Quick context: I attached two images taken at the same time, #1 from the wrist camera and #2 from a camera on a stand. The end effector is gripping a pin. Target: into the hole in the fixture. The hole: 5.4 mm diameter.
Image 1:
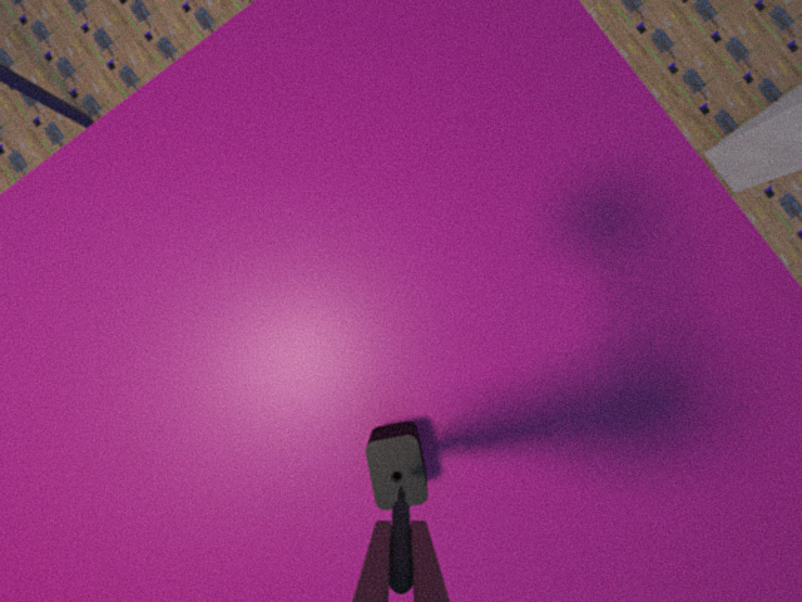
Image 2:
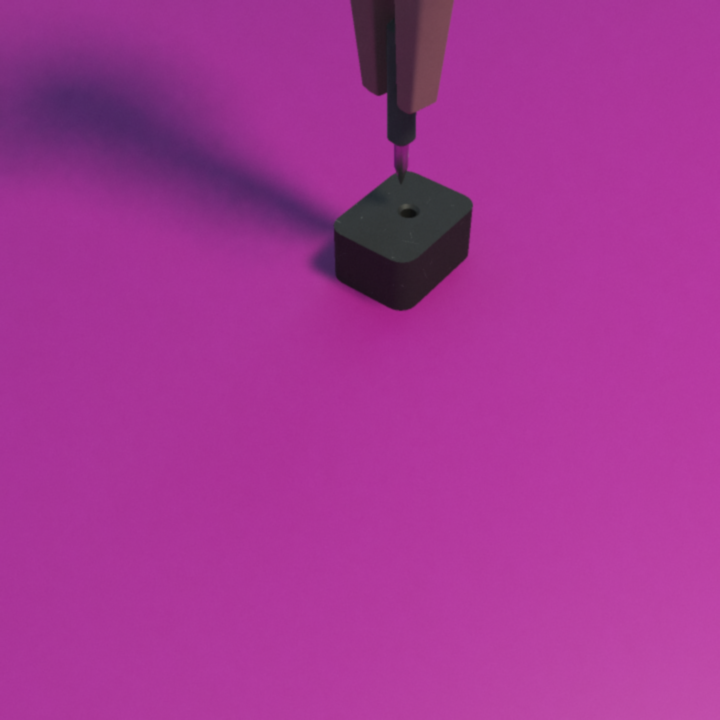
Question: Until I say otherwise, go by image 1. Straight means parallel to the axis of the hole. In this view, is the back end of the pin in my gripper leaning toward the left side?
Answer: No
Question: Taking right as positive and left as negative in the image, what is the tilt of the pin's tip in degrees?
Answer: -2.4°
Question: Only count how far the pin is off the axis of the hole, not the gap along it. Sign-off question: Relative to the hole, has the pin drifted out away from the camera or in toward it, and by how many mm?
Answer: In toward the camera, 1.5 mm
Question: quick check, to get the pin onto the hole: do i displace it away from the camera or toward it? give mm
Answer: away from the camera, 1.5 mm
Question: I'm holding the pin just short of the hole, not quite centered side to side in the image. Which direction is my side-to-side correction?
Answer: Leftward.
